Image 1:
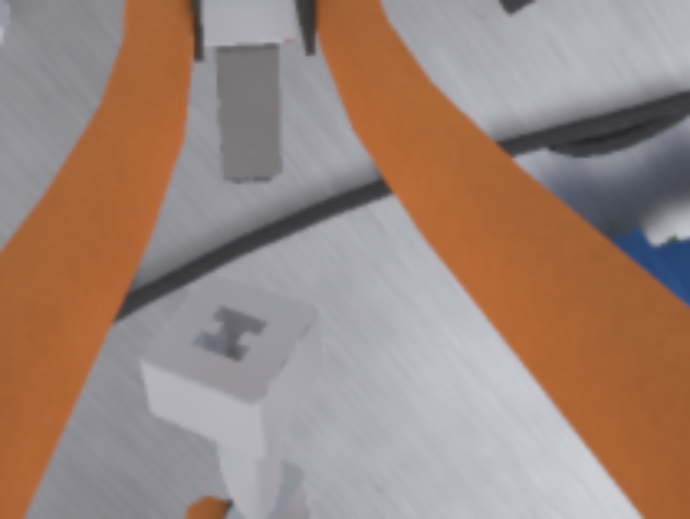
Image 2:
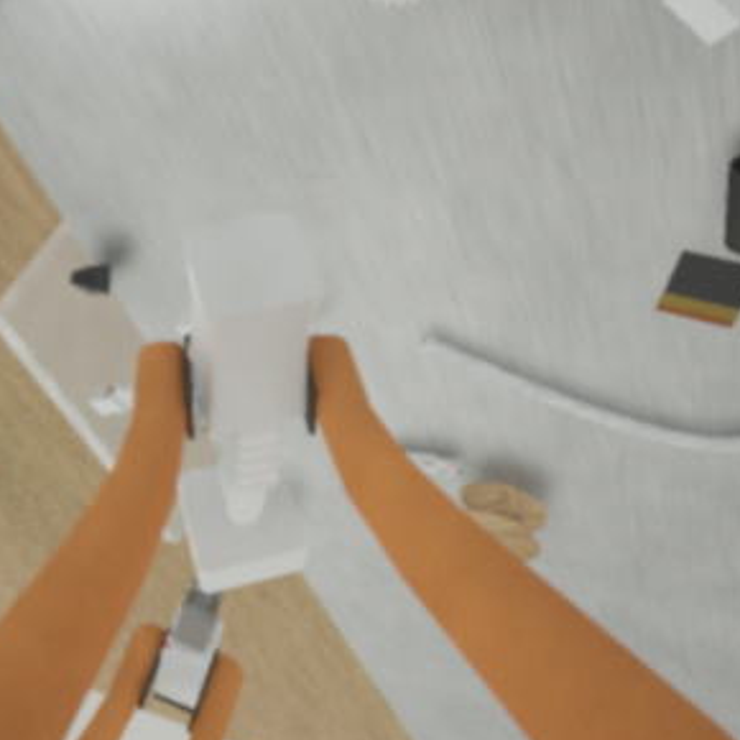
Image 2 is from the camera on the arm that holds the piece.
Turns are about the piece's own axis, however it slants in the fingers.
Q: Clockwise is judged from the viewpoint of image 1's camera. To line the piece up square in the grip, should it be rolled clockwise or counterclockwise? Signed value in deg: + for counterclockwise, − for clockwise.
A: +12
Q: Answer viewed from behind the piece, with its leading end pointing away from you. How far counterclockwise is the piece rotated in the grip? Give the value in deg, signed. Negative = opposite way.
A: +12
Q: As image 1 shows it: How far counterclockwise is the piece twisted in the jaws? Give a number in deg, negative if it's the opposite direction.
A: -12
